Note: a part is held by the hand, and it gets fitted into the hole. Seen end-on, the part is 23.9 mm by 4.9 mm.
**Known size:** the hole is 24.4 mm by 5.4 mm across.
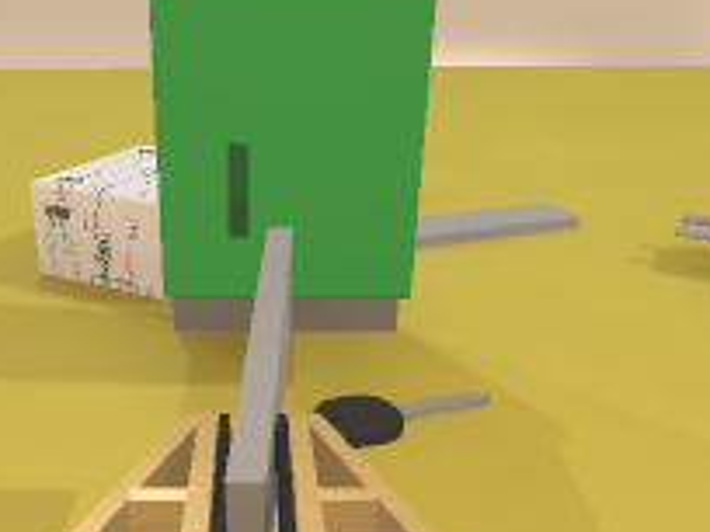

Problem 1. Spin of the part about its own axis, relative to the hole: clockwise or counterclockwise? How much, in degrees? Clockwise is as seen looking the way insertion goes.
0°

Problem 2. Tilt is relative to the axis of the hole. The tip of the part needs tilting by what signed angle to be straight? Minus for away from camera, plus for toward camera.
-2°

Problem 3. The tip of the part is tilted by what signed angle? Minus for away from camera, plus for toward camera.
+2°

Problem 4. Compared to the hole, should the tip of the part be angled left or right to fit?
Left.

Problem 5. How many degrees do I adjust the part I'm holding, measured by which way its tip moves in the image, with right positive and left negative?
-2°

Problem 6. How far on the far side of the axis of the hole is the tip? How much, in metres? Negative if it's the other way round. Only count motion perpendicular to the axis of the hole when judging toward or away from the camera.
0.0034

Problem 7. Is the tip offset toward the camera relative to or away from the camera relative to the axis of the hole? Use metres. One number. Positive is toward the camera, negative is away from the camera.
-0.0034
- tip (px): (279, 283)
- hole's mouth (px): (238, 191)
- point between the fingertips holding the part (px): (253, 437)
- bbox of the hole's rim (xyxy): [227, 143, 249, 237]
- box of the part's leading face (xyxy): [267, 227, 292, 335]
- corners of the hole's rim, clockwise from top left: (227, 143), (249, 143), (249, 237), (228, 237)
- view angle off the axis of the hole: 15°

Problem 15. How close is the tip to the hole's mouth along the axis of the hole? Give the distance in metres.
Can't tell exactly from this far: probably 0.0420 to 0.0680 m. A closer look would help.
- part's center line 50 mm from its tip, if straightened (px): (278, 394)
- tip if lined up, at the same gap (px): (227, 263)
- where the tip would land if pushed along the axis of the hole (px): (279, 207)
